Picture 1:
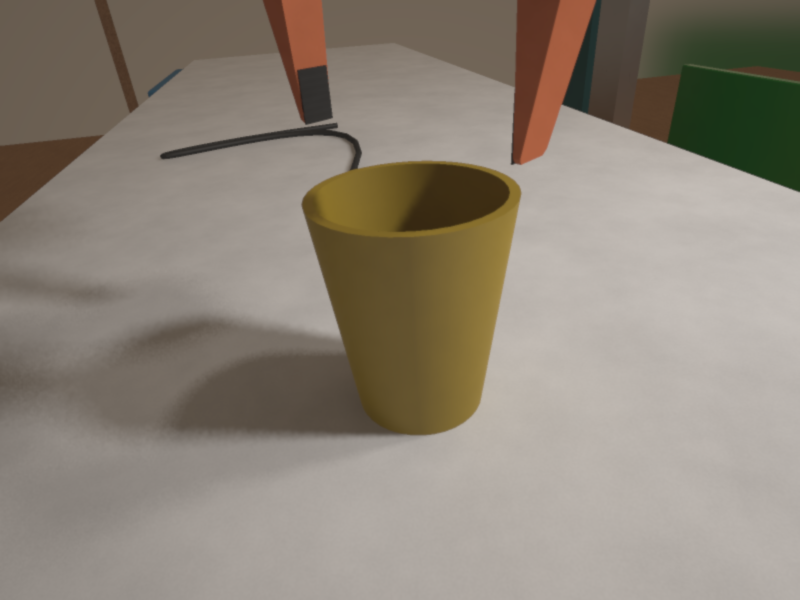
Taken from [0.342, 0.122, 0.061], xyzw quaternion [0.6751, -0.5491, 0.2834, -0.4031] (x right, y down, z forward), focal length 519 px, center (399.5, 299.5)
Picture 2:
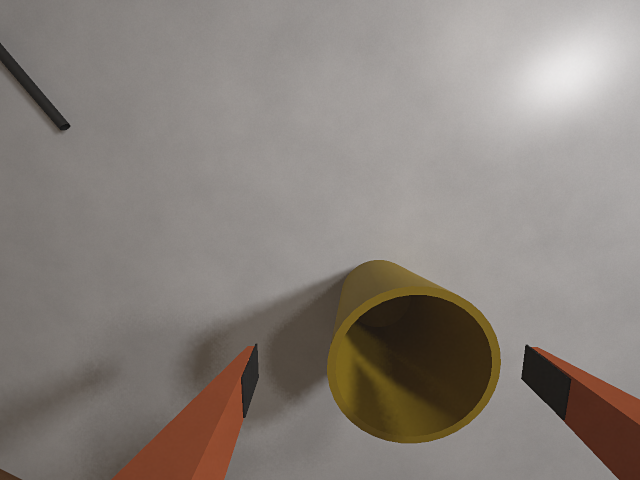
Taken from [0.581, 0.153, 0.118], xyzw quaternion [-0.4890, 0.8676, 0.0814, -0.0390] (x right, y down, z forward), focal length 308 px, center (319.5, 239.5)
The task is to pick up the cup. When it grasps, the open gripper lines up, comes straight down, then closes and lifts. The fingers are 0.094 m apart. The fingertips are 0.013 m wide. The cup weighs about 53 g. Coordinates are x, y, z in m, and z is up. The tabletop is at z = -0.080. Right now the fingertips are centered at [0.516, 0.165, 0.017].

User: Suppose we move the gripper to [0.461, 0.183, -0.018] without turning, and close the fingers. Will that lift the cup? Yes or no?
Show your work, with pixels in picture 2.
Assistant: Open fingertips: [302, 423] and [490, 424]
Their height above the table: 0.062 m
Way in: clear.
Between the pads: nothing. They close 0.003 m to the side of it.
Answer: No
